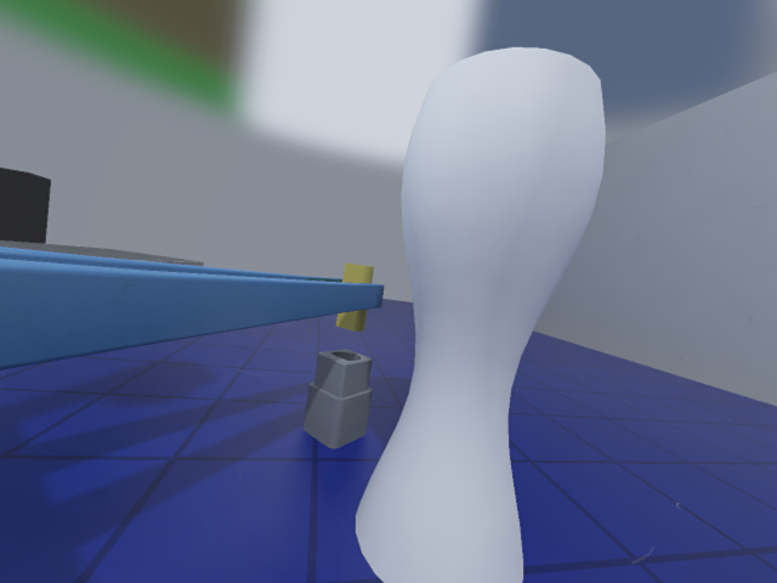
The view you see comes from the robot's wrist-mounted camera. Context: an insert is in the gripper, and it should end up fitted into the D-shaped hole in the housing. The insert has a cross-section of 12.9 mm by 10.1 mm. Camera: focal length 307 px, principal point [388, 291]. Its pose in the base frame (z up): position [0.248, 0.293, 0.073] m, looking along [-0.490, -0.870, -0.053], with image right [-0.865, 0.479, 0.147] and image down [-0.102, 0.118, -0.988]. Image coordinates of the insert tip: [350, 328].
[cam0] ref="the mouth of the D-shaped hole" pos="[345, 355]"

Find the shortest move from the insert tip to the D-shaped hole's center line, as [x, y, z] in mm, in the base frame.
[0.3, 0.1, 0.0]

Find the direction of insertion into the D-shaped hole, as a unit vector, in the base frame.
[0.00, 0.00, -1.00]

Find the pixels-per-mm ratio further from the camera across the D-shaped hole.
0.6

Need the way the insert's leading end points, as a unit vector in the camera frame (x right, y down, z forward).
[-0.15, 0.99, 0.06]

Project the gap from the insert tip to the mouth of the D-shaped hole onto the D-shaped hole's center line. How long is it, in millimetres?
12.7 mm

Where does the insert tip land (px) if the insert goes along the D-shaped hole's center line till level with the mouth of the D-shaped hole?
[346, 355]
